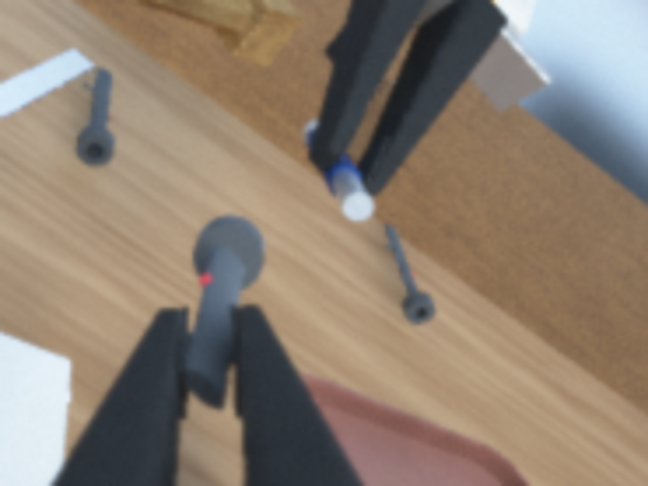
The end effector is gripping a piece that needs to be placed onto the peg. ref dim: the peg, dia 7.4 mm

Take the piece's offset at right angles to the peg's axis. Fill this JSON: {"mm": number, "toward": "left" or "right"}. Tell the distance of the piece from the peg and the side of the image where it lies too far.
{"mm": 34, "toward": "left"}
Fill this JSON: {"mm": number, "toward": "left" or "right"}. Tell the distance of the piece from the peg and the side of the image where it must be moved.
{"mm": 34, "toward": "right"}
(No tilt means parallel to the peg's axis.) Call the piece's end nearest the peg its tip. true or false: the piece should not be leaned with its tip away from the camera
true
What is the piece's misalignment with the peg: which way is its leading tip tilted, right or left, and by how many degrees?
Right, 3 degrees
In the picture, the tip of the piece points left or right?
right
